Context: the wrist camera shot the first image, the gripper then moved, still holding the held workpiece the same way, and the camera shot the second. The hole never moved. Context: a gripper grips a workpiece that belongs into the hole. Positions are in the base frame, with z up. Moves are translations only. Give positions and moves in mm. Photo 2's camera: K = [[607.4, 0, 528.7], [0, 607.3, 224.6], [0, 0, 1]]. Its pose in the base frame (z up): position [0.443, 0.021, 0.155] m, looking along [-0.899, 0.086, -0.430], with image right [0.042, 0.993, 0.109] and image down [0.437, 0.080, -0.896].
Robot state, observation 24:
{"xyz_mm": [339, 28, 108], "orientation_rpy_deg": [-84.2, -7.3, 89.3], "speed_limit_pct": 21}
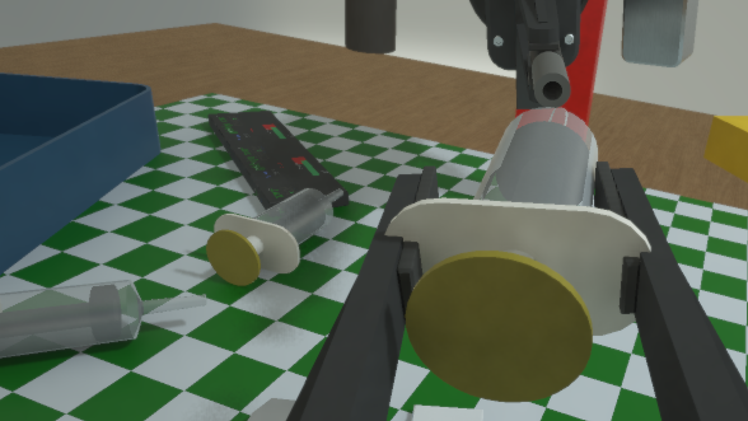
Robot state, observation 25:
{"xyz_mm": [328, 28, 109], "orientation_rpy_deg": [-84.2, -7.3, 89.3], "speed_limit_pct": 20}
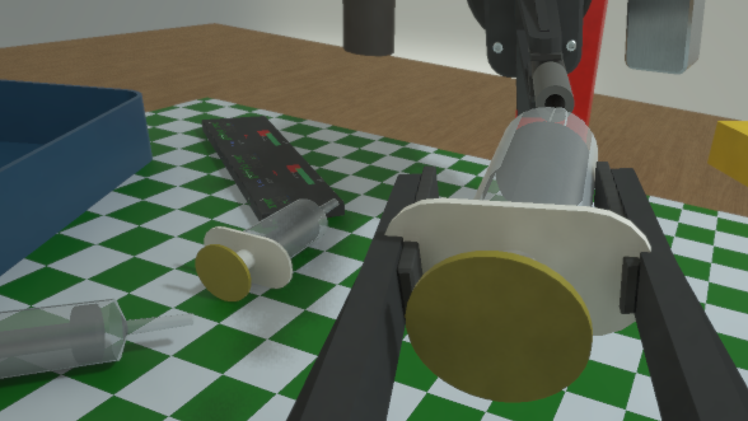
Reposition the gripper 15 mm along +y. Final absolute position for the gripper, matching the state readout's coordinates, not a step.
[328, 43, 109]
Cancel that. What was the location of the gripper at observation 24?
[339, 28, 108]
